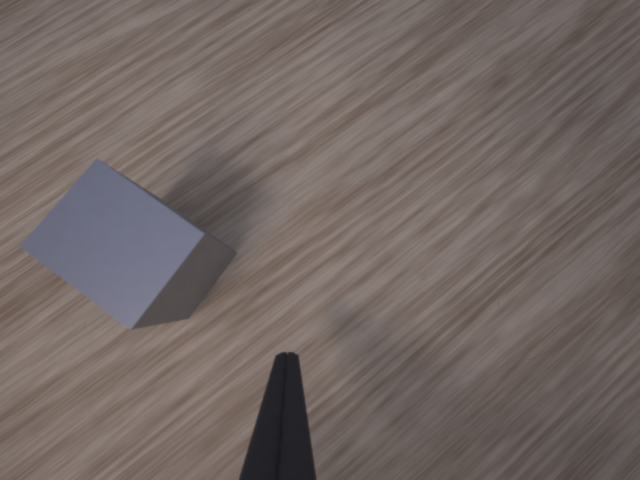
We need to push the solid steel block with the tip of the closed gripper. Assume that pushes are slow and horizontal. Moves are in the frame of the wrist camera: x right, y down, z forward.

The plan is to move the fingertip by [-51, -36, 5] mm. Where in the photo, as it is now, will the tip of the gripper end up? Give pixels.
[166, 267]

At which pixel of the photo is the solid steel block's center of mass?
[149, 250]

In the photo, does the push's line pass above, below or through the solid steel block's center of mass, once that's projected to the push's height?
Through it

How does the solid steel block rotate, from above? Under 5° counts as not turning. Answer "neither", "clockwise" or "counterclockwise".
neither
